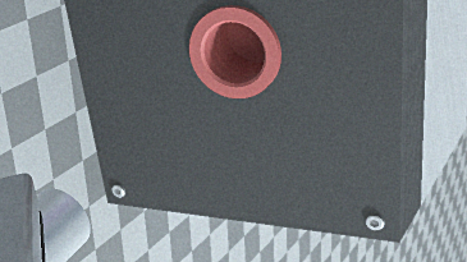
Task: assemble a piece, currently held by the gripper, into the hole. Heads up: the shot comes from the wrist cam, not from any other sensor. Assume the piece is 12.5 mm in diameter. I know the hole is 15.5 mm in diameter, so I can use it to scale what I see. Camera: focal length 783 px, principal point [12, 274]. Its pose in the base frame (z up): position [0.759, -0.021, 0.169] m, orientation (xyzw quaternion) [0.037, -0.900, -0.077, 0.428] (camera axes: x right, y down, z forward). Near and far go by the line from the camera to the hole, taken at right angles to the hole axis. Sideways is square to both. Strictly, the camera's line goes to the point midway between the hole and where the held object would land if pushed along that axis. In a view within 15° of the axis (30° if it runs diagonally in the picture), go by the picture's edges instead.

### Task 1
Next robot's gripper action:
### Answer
It's lined up and straight, so slide it straight in.
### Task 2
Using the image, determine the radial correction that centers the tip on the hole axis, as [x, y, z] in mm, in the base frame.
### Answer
[0.4, -0.5, -0.7]
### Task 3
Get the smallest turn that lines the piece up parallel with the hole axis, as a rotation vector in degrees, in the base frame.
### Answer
[0, 0, 0]
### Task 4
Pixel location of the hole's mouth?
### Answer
[232, 54]
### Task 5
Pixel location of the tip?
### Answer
[61, 217]
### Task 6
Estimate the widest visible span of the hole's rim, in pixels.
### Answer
64
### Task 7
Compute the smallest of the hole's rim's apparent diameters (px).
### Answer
58
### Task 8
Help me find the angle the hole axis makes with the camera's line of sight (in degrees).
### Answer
33
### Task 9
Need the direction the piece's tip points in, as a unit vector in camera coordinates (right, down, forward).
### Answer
[0.59, -0.56, 0.58]
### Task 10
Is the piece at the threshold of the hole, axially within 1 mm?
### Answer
No
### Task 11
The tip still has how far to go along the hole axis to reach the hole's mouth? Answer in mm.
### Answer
74.7 mm
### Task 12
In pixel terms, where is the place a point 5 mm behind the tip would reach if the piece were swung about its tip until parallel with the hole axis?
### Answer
[46, 232]
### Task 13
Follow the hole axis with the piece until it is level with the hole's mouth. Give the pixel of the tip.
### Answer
[235, 57]
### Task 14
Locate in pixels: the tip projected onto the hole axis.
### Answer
[58, 214]
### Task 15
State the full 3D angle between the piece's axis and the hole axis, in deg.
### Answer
0
